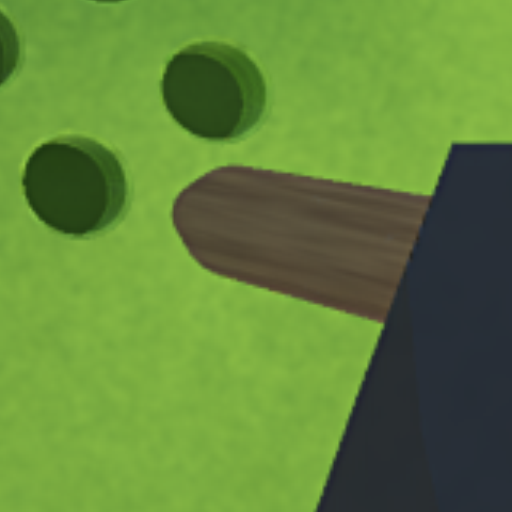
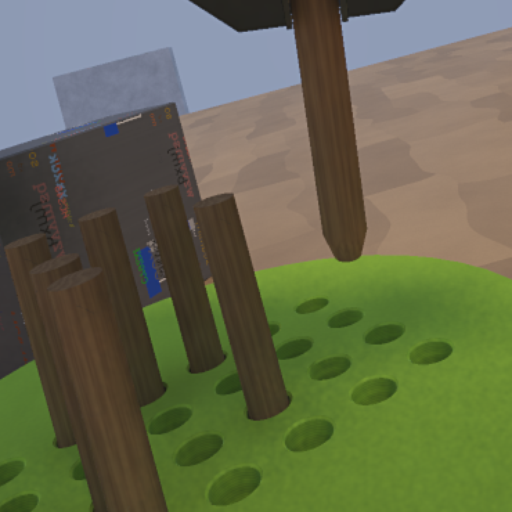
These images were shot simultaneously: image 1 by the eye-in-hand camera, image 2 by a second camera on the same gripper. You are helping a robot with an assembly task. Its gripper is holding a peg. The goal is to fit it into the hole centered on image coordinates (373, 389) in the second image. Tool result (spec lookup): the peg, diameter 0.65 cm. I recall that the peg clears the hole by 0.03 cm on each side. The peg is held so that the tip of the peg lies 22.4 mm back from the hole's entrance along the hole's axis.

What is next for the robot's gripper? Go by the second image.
Tilt the peg's rear end 6° left and 11° to the far side, pivoting on its leading end. Move the peg 1.5 mm left and 4.1 mm to the far side. Then slide it straight in.
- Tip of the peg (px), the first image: (204, 214)
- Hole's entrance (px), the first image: (75, 184)
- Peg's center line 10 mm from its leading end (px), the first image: (288, 233)
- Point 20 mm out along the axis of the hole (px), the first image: (158, 152)
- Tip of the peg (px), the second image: (348, 254)
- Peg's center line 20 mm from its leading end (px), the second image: (330, 125)
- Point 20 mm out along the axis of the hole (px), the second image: (340, 263)
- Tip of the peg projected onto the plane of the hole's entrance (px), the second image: (386, 400)
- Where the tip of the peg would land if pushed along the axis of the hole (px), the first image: (104, 239)
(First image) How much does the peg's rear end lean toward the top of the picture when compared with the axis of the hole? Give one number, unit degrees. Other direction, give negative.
-12
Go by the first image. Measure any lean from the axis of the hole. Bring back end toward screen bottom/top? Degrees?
Toward screen top, 12°
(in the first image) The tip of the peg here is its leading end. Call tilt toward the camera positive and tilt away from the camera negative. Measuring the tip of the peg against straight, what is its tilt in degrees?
+4°
